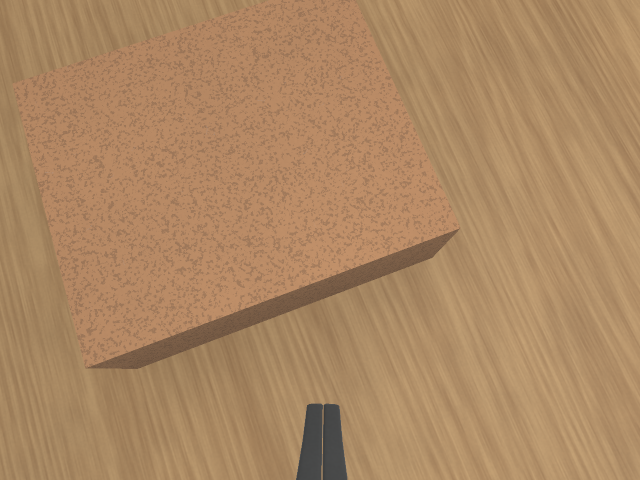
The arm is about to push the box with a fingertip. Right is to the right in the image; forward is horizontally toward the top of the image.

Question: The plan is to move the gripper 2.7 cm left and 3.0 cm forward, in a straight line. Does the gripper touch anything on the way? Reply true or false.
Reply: true

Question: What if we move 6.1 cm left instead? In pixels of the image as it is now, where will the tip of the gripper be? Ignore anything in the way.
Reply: (88, 414)

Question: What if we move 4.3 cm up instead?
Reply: (322, 433)

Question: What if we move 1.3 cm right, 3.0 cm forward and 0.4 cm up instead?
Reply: (371, 298)
